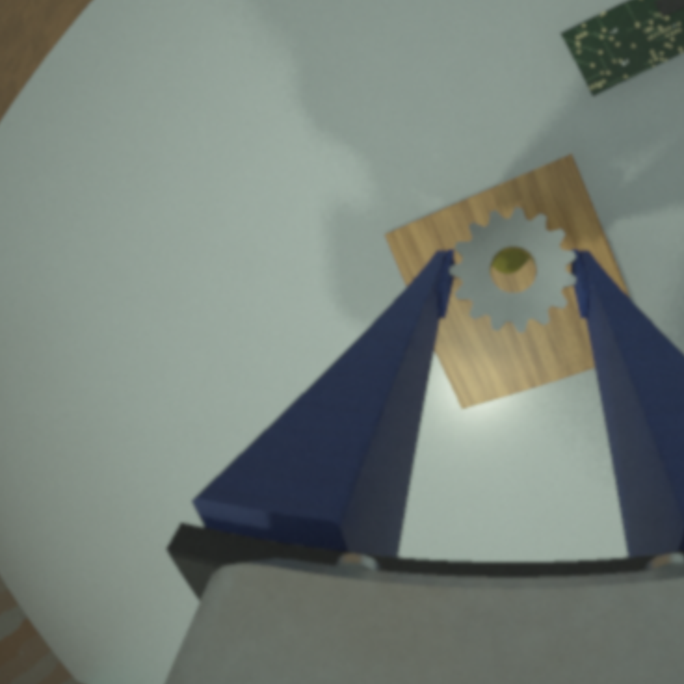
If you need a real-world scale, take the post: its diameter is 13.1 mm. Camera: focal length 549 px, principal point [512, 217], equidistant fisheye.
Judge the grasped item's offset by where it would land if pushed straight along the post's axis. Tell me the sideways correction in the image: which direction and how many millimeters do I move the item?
Left, 5 mm
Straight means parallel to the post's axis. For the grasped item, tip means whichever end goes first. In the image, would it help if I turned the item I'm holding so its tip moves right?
Yes
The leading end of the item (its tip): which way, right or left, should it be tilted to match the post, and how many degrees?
Right, 11.0°
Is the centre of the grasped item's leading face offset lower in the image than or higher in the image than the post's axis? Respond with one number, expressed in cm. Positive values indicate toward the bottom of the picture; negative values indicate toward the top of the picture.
0.3
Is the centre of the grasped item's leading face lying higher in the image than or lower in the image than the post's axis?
lower
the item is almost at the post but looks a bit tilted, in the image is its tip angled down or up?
its tip is angled down.
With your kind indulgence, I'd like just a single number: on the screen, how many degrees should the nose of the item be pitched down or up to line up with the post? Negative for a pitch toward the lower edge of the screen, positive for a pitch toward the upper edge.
+17.6°
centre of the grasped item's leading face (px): [513, 272]
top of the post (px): [505, 255]
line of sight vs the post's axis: 15.9°
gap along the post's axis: 1.4 cm
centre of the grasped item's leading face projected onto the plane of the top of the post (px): [521, 264]
